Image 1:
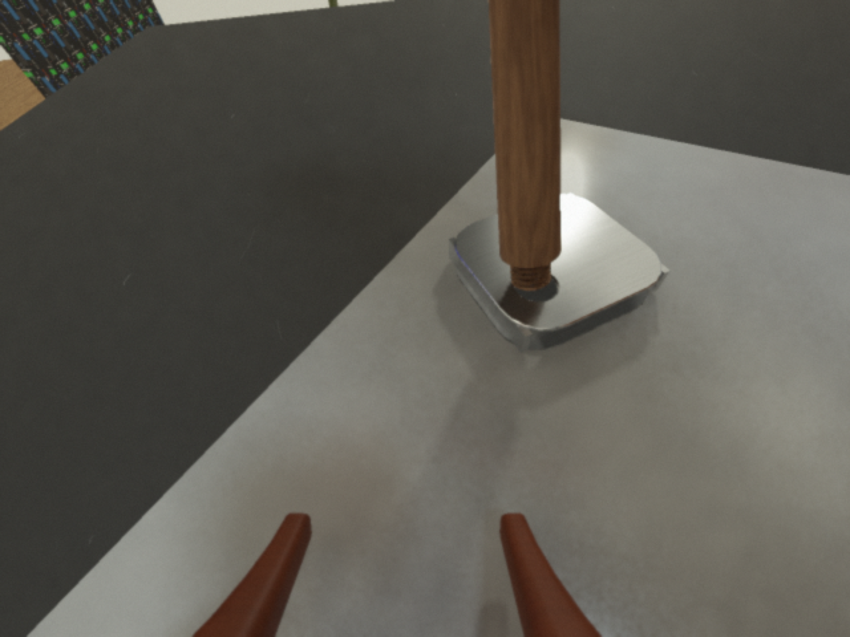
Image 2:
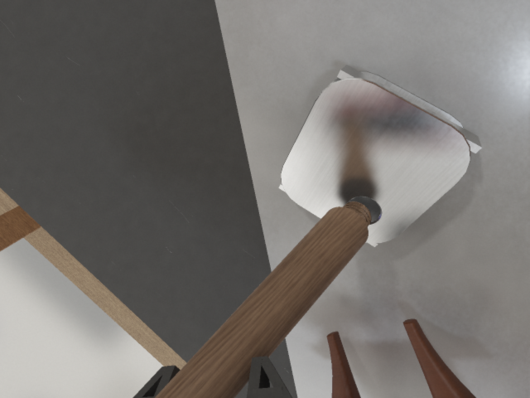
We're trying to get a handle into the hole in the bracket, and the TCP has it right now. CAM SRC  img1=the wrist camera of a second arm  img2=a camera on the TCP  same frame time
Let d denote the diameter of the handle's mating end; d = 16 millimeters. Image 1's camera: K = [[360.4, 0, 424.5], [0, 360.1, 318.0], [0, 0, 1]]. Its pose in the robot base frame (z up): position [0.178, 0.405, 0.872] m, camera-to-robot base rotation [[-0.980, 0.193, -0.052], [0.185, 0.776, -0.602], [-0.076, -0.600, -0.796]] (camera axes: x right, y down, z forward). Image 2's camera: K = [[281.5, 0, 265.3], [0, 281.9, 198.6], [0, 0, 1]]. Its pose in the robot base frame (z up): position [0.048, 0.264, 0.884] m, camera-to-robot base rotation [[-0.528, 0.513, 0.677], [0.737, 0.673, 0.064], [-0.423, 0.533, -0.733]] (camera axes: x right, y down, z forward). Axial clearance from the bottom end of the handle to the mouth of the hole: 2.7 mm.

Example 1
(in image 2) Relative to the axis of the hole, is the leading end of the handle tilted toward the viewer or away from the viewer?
away
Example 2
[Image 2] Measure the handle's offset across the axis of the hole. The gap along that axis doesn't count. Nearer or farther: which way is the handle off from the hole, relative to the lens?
Farther
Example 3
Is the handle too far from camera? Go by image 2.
Yes
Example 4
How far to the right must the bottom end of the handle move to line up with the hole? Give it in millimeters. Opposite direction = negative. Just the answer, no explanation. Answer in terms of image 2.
2.5
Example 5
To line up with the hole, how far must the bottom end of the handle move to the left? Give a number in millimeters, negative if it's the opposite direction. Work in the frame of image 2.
-2.5
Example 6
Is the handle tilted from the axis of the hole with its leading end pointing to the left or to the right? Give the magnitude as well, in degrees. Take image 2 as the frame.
14 degrees right
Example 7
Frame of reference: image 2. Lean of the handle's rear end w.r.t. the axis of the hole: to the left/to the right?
left
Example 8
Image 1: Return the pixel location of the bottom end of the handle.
(530, 279)
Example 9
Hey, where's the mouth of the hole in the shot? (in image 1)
(536, 285)
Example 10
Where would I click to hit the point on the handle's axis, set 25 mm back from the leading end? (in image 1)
(529, 223)
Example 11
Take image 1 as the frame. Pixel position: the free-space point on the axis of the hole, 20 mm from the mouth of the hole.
(546, 247)
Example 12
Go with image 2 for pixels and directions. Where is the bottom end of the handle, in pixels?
(356, 214)
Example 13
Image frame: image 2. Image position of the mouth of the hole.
(363, 211)
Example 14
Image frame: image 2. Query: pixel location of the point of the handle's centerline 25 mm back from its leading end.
(334, 240)
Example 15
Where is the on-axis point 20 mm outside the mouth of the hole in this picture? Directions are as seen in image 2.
(355, 235)
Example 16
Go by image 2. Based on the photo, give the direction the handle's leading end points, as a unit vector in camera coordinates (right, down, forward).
[0.62, -0.43, 0.66]
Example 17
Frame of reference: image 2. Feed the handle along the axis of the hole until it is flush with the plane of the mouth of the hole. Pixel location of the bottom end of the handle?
(357, 211)
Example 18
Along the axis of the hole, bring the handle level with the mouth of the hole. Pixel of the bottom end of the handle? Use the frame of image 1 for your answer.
(529, 283)
